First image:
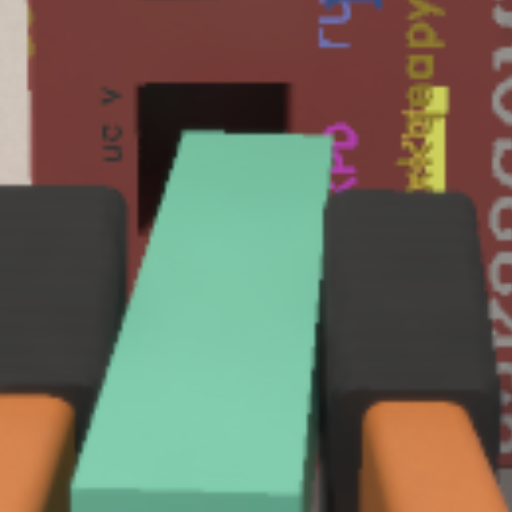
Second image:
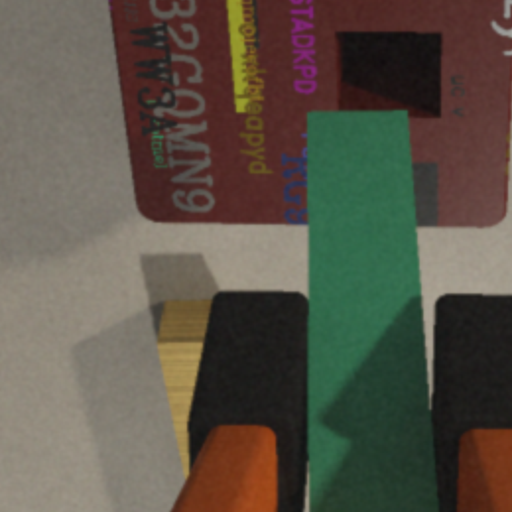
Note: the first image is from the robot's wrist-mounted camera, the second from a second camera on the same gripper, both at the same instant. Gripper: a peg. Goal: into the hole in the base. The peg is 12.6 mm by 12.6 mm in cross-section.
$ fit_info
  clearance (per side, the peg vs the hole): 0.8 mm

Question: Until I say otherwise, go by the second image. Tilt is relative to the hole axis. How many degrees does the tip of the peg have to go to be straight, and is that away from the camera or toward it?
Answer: 2°, toward the camera
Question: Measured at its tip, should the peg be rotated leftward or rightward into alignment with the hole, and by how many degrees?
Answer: Rightward, 4°
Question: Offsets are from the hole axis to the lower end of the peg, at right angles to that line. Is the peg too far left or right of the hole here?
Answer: left
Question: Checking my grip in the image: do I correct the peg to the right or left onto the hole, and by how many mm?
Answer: Right, 3.5 mm
